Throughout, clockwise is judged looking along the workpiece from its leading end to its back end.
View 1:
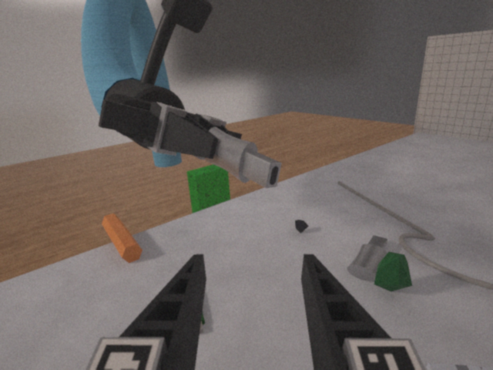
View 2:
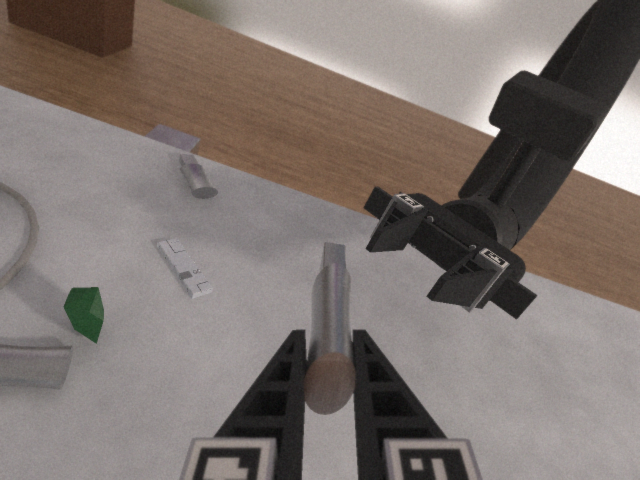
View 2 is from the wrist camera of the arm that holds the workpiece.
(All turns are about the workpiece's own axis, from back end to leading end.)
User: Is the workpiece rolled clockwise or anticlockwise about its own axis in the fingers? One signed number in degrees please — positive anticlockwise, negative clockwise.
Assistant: 10

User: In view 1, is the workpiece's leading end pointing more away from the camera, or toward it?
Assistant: Toward
